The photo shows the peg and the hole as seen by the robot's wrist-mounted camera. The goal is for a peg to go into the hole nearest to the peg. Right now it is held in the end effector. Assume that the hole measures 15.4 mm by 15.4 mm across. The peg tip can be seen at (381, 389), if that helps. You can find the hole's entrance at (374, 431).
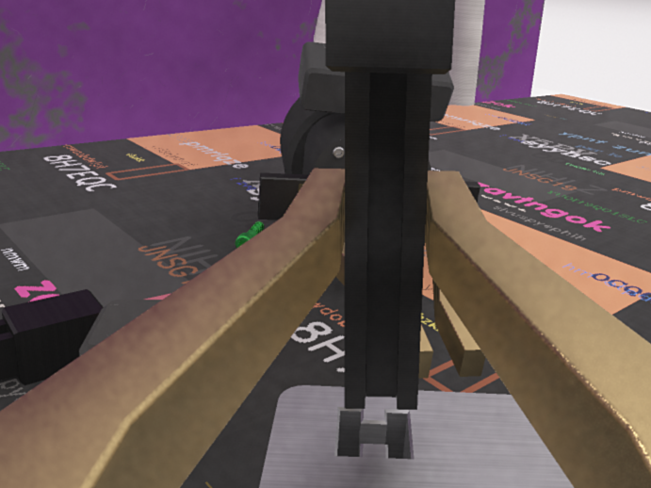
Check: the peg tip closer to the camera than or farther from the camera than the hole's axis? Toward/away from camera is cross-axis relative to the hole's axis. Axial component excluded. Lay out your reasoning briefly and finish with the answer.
Tip at (381, 389), hole at (374, 431)
Gap along the axis ≈ 10.2 mm
Pushed straight in, it lands at (378, 428)
Its miss has a component of 3.3 px farther from the camera
Scale that way ≈ 2.94 px/mm
Offset = 3.3 / 2.94 = 1.1 mm
Final answer: Farther
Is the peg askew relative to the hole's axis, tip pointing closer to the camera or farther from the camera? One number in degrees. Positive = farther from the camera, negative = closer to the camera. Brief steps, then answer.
If it were straight, the peg would be seen about 56° from end-on
It's seen about 56° from end-on
Its tail end leans 56 - 56 = 0°
Final answer: 0
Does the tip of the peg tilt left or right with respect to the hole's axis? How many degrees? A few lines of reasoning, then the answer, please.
Tip at (381, 389)
50 mm back along its center line: (386, 162)
If it were straight, that would be at (399, 164)
The difference has a component of 13.4 px left
At about 5.29 px/mm, that's 13.4 / 5.29 = 2.5 mm
Its tail end leans asin(2.5 / 50) = 3° that way, so its tip points right
Final answer: 3° right
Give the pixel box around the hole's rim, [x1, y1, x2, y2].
[337, 408, 410, 457]
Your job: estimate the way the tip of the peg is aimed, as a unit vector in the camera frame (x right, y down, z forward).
[-0.03, 0.94, 0.33]
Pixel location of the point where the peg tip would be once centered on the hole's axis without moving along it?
(377, 392)
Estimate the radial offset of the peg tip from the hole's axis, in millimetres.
1.4
